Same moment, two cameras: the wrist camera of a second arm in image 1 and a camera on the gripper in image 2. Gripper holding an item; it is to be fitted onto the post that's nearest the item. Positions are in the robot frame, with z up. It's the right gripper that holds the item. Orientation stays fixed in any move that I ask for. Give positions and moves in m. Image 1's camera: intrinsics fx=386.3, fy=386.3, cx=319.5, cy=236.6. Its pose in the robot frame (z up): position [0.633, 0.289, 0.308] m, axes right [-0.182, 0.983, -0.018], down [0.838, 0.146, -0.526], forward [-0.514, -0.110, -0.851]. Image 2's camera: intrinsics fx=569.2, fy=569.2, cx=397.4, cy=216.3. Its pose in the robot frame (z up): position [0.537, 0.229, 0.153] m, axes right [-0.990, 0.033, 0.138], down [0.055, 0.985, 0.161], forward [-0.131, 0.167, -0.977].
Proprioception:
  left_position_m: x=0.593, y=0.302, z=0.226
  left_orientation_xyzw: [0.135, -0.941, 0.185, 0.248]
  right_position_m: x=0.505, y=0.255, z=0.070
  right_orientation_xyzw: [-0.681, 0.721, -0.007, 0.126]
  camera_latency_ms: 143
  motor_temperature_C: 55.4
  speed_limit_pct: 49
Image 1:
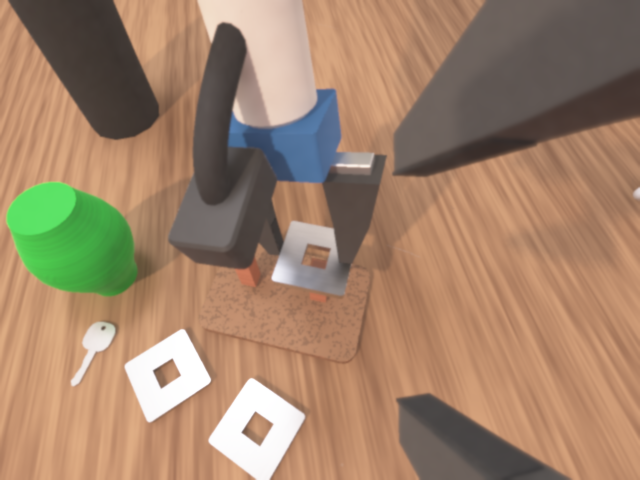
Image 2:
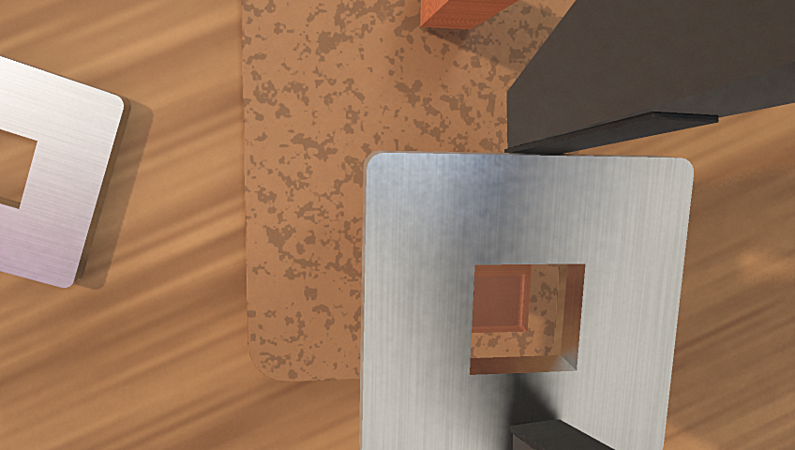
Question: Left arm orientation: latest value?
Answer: [0.135, -0.941, 0.185, 0.248]
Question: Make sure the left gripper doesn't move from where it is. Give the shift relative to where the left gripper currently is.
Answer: x=0.000, y=0.000, z=0.000
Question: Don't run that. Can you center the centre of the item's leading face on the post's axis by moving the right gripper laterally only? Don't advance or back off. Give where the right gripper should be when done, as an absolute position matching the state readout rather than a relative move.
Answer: x=0.505, y=0.256, z=0.070
